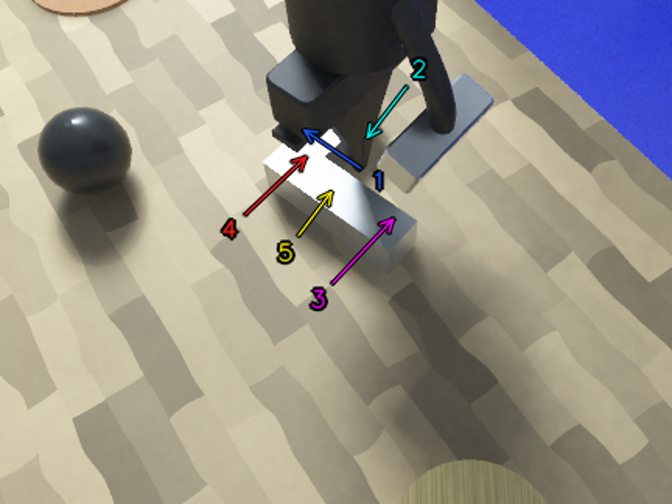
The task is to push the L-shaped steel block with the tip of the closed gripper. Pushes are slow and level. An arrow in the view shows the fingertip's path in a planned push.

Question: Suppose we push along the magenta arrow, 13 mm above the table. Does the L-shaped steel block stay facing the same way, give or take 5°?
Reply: No.
